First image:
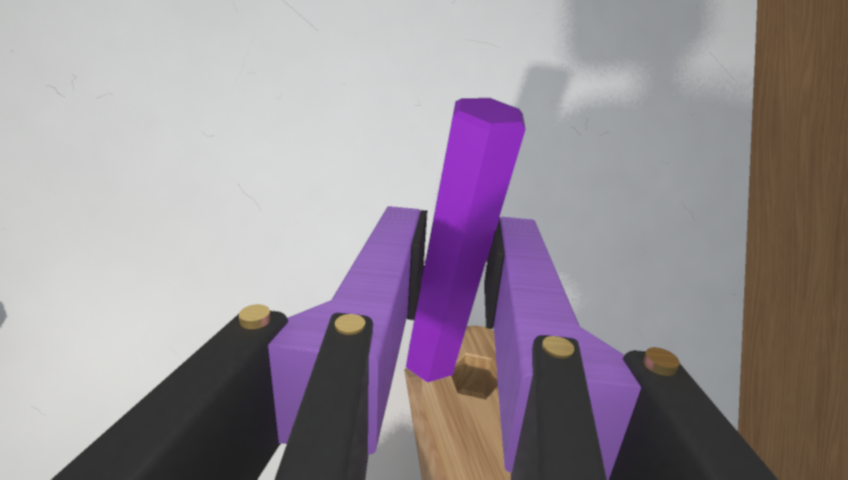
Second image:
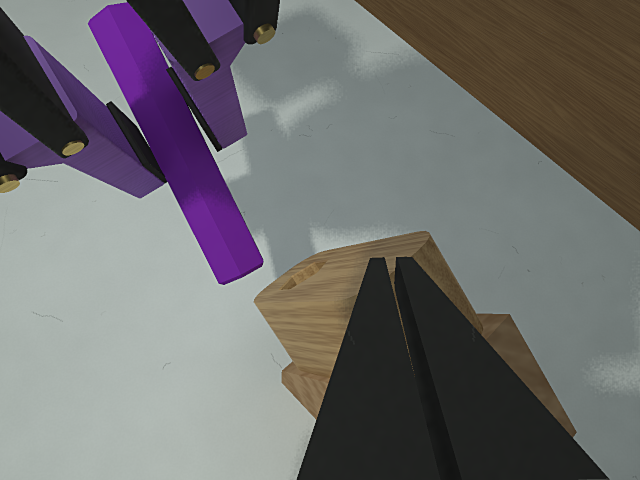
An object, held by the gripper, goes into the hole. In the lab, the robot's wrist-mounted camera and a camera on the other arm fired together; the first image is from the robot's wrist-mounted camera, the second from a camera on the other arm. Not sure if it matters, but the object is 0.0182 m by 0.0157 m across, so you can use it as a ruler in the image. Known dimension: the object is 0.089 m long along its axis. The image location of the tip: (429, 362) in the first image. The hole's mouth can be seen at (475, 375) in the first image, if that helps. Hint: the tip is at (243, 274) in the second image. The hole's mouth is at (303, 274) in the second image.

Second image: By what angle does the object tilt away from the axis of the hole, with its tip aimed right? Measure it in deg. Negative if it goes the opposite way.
-7
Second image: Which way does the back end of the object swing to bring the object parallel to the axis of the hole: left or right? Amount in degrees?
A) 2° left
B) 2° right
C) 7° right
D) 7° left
D
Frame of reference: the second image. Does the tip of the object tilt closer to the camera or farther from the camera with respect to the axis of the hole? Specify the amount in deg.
closer, 2°
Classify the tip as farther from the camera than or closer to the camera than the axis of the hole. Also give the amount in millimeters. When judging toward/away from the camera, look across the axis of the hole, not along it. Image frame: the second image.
closer, 4 mm
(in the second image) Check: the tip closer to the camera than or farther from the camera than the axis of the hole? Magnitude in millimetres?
closer, 4 mm
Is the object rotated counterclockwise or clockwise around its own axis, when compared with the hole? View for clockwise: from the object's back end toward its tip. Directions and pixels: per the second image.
clockwise
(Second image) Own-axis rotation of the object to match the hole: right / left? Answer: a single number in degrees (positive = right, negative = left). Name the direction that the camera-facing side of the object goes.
23
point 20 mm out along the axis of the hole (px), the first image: (480, 340)
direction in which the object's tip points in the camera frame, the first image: [-0.14, 0.78, 0.61]
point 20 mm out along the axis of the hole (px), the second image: (271, 225)
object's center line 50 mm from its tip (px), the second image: (173, 133)
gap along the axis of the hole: 12 mm
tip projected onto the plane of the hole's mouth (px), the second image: (263, 304)
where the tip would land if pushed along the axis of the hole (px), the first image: (428, 382)
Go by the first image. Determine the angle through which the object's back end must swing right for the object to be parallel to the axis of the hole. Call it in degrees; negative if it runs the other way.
-7
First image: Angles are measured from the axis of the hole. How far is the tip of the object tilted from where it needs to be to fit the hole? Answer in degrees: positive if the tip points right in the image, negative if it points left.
-7°
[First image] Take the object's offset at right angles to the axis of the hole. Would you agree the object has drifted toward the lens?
Yes
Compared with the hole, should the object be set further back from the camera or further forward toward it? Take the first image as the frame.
Further back
